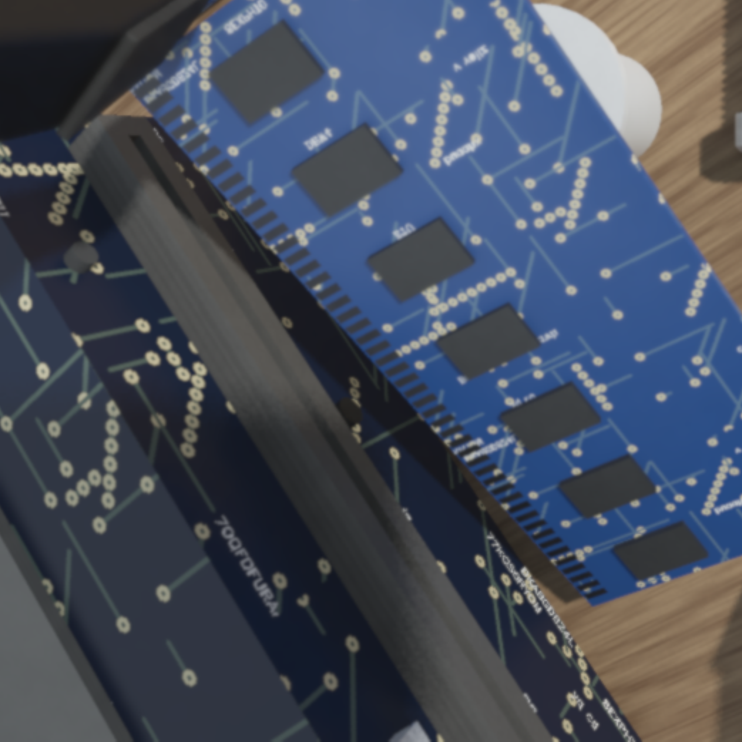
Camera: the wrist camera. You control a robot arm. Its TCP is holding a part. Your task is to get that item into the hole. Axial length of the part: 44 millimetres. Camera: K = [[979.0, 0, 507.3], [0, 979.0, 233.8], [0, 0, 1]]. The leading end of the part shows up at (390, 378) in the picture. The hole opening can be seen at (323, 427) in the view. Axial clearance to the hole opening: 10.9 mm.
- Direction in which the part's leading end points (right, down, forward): [-0.81, 0.44, 0.38]
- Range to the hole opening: 13.4 cm
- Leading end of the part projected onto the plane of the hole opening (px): (335, 422)
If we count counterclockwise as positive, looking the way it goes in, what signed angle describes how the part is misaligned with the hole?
29.9°
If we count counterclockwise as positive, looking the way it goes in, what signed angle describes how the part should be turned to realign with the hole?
-29.9°
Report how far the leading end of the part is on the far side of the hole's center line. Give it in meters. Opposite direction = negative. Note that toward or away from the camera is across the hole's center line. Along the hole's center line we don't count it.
+0.003
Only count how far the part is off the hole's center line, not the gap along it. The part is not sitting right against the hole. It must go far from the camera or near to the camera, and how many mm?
Near to the camera, by 3 mm.
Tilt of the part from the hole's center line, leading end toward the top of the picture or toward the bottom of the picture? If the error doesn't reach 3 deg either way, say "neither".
Up
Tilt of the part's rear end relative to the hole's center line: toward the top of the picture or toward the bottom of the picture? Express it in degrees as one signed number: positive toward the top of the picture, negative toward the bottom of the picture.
-10.5
